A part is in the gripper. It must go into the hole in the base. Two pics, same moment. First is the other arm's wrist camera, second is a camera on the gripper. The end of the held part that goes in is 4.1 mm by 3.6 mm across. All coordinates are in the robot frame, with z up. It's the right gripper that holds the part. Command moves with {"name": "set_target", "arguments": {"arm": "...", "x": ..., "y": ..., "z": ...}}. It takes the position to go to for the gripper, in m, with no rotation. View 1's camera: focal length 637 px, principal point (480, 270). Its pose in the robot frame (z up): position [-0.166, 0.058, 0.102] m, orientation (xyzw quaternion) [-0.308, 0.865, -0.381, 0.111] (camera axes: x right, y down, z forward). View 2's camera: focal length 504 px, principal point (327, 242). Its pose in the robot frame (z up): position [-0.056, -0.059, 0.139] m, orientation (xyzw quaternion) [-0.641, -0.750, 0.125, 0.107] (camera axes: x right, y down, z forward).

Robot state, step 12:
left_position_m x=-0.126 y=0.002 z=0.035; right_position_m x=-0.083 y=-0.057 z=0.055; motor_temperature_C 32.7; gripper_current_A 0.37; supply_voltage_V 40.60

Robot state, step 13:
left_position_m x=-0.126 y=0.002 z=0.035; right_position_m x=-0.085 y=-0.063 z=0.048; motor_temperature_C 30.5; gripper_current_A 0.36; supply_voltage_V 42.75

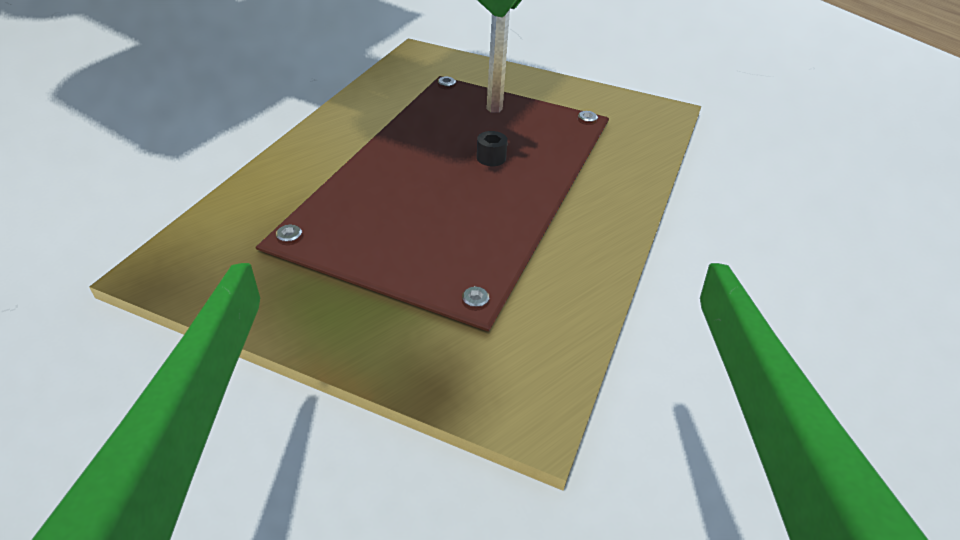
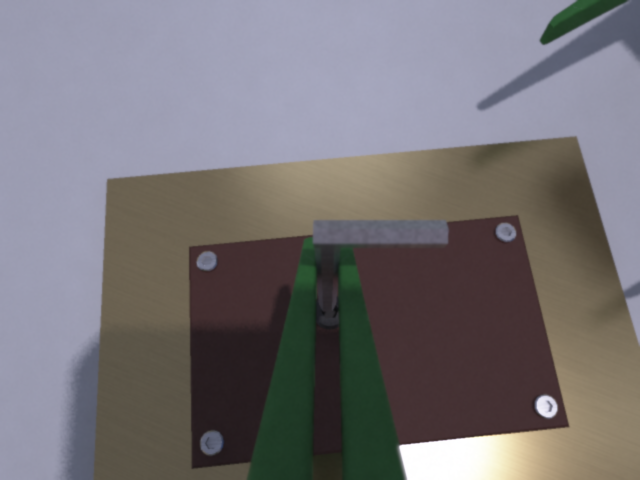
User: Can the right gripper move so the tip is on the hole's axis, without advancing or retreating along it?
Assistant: {"name": "set_target", "arguments": {"arm": "right", "x": -0.085, "y": -0.062, "z": 0.048}}
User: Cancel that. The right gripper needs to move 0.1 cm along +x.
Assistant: {"name": "set_target", "arguments": {"arm": "right", "x": -0.084, "y": -0.063, "z": 0.048}}
